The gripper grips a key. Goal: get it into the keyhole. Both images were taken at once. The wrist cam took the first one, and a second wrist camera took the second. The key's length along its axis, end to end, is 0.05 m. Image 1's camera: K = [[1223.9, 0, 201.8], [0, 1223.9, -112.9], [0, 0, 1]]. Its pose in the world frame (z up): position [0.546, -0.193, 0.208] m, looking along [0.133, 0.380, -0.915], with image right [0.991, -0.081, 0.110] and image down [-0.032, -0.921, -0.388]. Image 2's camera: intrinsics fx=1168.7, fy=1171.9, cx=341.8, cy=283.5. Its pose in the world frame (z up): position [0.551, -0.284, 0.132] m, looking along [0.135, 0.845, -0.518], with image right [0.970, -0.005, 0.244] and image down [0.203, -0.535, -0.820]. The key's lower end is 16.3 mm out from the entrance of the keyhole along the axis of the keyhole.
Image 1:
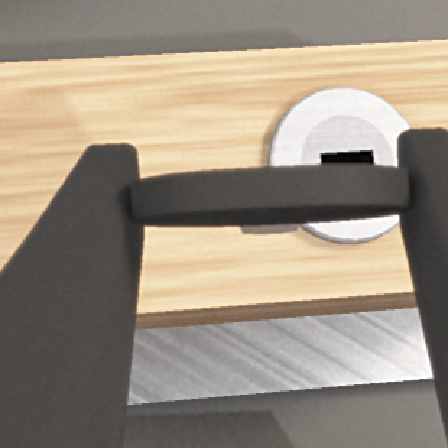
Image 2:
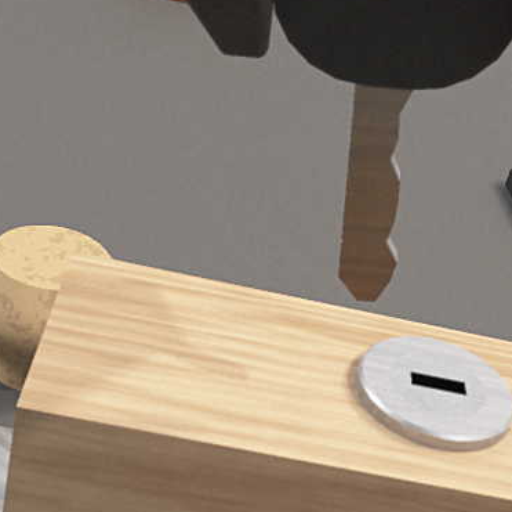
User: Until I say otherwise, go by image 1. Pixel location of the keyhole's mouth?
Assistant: (347, 162)

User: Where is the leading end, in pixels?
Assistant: (271, 225)

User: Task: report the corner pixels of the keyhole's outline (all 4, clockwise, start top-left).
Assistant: (319, 153), (372, 149), (375, 170), (322, 174)

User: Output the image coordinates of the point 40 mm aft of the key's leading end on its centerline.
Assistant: (269, 196)

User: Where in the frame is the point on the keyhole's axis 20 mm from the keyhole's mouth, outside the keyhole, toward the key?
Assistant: (385, 130)

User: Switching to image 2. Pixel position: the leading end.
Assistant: (366, 295)

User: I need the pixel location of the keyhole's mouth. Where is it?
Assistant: (438, 383)

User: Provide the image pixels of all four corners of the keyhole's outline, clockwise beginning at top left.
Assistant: (410, 371), (464, 382), (466, 395), (411, 384)

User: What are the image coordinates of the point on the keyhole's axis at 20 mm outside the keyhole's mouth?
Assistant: (487, 250)

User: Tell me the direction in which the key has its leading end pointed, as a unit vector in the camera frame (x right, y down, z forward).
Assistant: [-0.07, 0.81, 0.58]

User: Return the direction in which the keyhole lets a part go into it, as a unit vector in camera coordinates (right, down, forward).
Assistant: [-0.24, 0.82, 0.52]

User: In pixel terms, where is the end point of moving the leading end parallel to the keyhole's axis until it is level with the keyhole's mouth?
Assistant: (330, 409)

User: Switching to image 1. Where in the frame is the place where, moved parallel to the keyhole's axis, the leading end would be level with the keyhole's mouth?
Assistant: (250, 242)

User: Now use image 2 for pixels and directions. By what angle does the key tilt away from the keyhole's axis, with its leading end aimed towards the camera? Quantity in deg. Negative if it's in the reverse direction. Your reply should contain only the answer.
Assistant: -6

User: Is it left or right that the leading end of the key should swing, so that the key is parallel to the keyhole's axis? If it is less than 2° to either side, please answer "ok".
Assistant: Left

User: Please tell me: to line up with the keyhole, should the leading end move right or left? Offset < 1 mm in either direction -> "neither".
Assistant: Right

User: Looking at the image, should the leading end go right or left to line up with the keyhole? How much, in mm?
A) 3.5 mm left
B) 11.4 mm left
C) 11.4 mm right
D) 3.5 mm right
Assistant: C

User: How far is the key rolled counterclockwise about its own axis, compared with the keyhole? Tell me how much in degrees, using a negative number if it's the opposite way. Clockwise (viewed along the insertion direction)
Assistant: -2

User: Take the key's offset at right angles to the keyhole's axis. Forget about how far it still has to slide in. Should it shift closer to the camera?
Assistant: No

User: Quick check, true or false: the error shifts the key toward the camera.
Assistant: True

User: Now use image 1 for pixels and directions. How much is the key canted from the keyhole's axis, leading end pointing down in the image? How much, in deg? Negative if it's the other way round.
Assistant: -4
